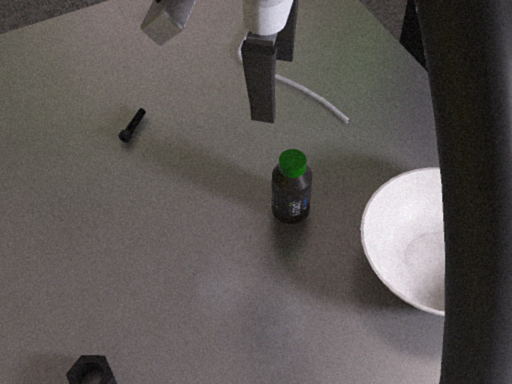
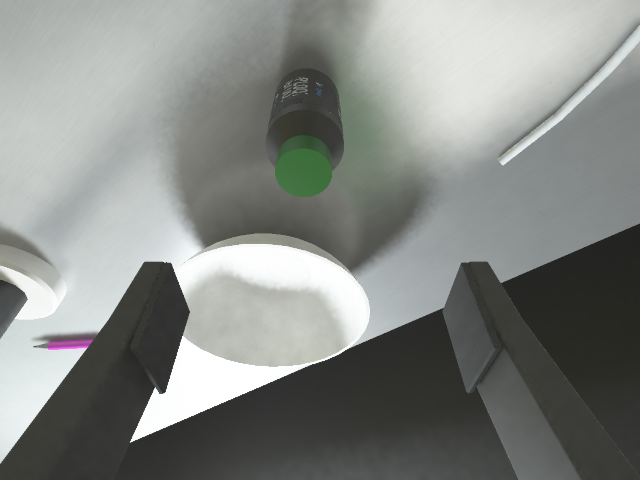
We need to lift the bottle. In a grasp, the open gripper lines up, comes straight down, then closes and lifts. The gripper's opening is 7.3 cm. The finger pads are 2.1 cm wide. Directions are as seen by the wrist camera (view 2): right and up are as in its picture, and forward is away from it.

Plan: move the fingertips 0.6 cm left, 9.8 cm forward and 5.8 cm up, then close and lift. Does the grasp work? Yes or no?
Yes

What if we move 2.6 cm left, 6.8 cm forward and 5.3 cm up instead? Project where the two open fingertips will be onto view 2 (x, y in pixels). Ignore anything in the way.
(180, 150) and (341, 150)

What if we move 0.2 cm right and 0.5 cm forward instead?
(196, 285) and (452, 285)

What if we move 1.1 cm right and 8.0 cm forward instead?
(264, 266) and (414, 266)

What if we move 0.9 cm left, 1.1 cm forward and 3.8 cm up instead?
(167, 157) and (409, 158)
